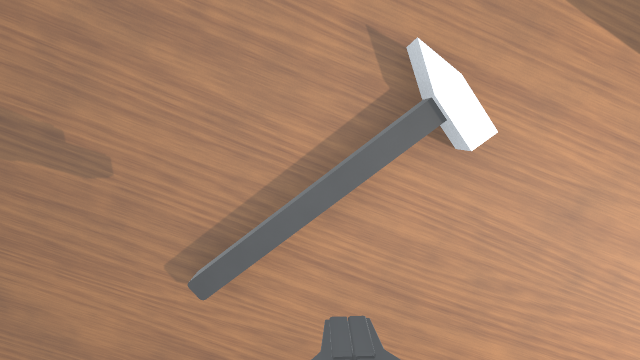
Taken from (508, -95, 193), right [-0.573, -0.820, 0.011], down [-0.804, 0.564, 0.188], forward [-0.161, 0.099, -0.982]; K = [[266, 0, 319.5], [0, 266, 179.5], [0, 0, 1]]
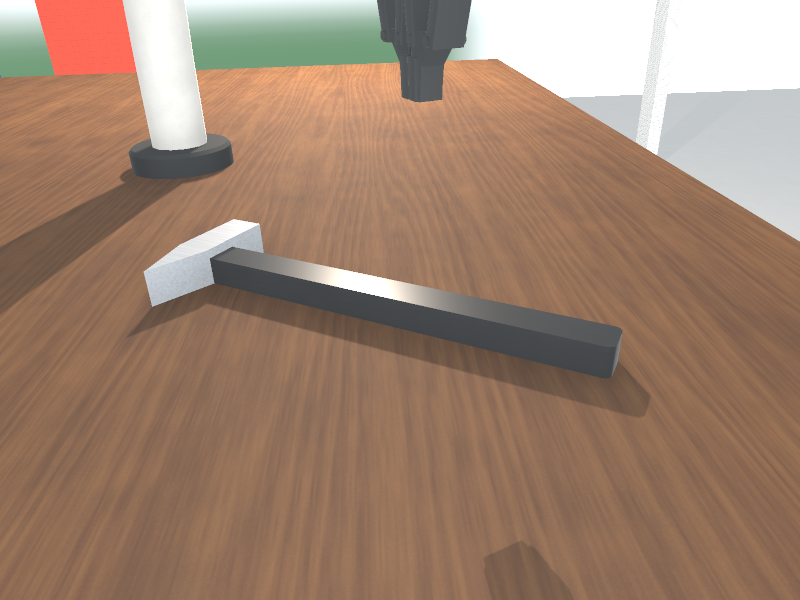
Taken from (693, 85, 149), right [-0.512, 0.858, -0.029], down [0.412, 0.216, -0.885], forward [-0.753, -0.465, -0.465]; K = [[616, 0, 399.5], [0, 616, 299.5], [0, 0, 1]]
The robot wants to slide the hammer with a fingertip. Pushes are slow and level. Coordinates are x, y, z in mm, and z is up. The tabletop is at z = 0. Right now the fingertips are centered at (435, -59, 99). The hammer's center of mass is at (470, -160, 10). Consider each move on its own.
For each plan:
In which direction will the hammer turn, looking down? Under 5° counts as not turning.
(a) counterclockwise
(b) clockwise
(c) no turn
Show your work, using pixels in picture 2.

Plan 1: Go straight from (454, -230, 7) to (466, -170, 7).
Center of mass: (236, 262)
Path: (174, 235) to (230, 259)
Looking along the push, its line passes 3 mm left of the center of mass.
That leaves almost no lever to turn it.
Answer: c

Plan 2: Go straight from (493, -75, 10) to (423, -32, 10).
Center of mass: (236, 262)
Path: (334, 313) to (479, 274)
Looking along the push, its line passes 85 mm right of the center of mass.
Pushing on the right turns it counterclockwise.
Answer: a
